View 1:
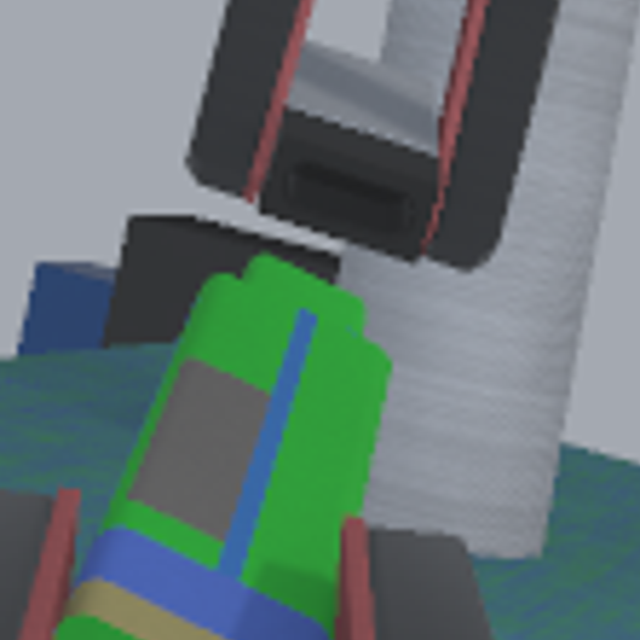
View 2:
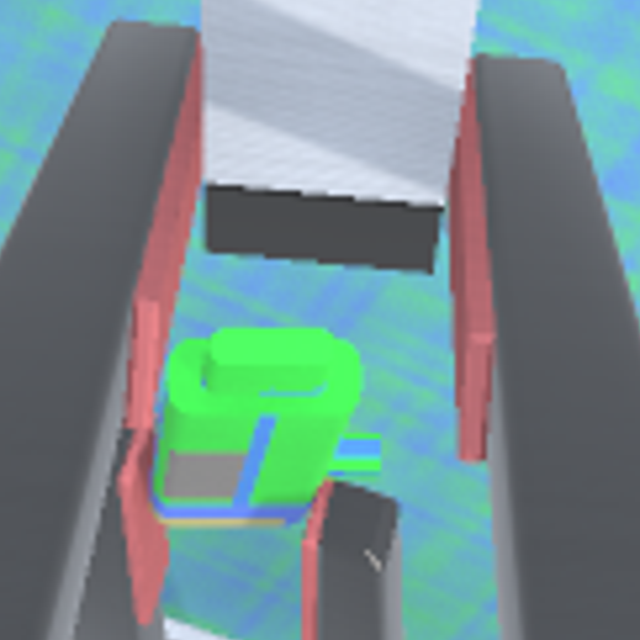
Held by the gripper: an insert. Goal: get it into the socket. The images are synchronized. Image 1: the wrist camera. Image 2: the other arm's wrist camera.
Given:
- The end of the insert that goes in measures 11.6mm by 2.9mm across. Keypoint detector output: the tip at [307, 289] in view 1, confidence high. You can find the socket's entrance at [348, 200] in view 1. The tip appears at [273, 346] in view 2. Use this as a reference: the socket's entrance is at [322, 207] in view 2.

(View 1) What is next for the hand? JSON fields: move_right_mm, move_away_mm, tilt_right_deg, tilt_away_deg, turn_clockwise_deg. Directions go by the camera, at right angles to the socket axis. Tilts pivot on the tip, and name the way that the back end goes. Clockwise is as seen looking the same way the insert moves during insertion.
{"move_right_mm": 3.2, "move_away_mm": 0.5, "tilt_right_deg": 5, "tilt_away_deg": -5, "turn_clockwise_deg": -6}
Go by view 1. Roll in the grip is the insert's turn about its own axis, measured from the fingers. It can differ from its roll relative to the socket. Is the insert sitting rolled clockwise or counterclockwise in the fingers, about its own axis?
clockwise
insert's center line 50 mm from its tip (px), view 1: [208, 602]
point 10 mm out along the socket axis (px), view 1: [347, 231]
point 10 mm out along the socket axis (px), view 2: [318, 260]
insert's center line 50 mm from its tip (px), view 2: [237, 469]
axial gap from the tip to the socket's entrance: 29 mm
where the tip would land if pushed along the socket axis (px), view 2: [280, 200]
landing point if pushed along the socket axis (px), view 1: [317, 192]
